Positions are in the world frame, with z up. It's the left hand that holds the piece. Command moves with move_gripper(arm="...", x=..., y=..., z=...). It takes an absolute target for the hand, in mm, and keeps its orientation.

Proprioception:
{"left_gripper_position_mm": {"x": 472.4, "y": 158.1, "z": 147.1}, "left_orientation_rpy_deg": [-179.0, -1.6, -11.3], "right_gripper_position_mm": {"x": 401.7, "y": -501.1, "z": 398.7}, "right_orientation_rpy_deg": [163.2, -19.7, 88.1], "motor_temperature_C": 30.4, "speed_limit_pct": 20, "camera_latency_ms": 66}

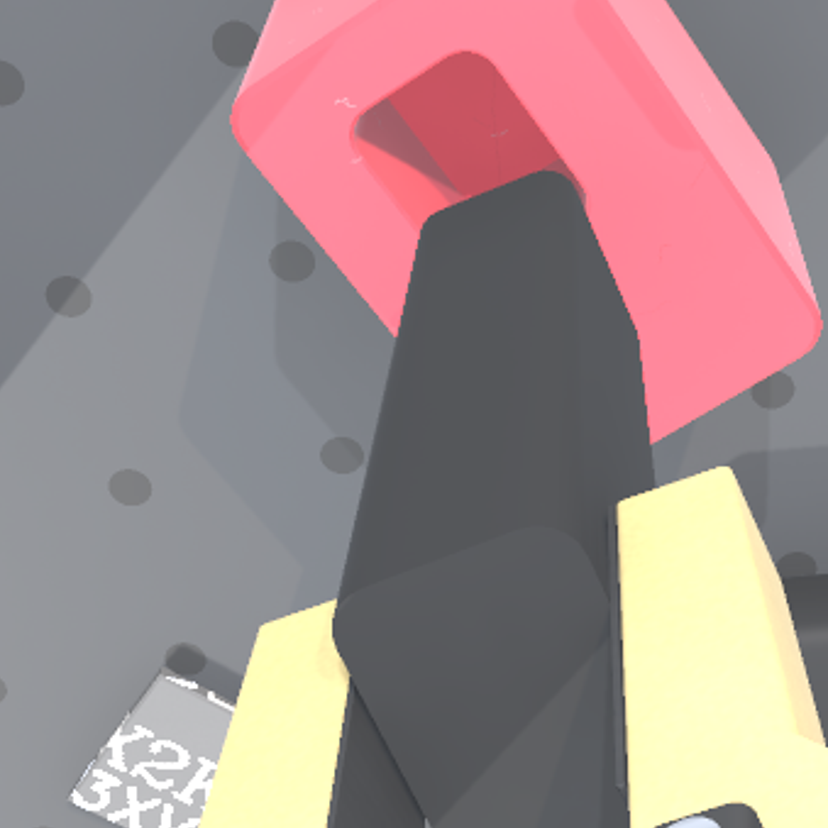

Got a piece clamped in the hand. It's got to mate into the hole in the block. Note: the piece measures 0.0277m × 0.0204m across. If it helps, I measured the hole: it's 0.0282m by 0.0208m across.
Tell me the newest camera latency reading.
66 ms
